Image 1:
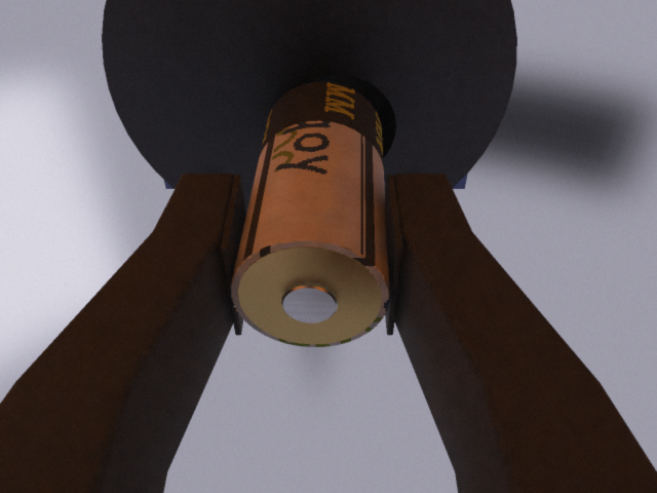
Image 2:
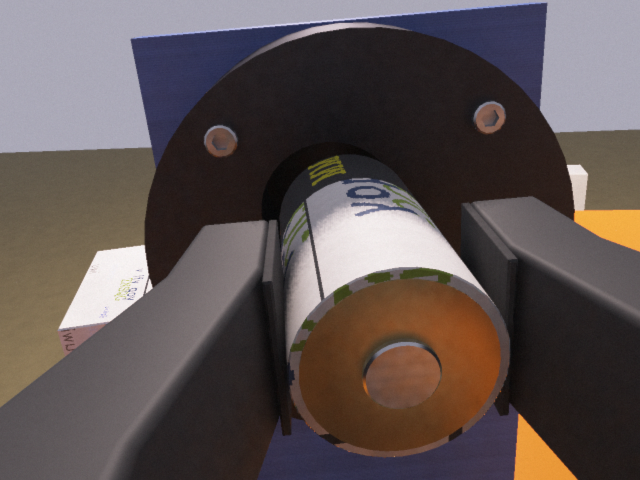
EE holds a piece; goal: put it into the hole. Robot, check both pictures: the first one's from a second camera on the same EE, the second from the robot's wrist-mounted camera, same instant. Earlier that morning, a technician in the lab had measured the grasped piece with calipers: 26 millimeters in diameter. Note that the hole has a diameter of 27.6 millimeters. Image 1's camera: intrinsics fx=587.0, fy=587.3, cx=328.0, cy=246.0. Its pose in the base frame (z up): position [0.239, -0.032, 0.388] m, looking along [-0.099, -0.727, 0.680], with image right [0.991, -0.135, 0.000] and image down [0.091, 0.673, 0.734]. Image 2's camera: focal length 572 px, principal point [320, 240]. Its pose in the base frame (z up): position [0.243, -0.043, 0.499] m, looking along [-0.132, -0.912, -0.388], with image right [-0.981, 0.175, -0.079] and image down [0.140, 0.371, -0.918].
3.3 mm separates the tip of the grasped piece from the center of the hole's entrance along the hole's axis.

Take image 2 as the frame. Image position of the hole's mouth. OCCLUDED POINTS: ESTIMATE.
[330, 210]

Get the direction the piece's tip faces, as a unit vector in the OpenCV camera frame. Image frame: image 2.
[-0.08, -0.38, 0.92]

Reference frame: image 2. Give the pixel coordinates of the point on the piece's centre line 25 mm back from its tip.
[366, 275]

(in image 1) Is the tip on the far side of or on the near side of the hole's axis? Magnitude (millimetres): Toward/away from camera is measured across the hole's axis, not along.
1 mm to the near side

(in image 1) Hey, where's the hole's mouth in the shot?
[336, 130]

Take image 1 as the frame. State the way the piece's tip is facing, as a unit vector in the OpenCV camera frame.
[0.04, -0.68, 0.73]

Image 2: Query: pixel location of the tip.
[346, 219]

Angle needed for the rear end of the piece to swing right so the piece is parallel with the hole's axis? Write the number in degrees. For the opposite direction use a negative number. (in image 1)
2

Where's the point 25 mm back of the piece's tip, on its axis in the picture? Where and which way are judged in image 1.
[318, 203]

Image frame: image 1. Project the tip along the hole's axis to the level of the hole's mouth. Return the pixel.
[324, 126]

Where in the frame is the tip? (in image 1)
[324, 134]

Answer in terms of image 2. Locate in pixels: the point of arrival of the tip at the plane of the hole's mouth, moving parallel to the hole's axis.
[344, 213]

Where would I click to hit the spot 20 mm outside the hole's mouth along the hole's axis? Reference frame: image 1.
[337, 182]

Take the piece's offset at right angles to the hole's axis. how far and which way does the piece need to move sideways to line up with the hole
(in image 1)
3 mm right

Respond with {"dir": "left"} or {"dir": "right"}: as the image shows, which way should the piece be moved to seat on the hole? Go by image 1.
{"dir": "right"}

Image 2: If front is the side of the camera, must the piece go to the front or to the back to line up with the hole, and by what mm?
To the front, 1 mm.

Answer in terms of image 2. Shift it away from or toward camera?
Toward
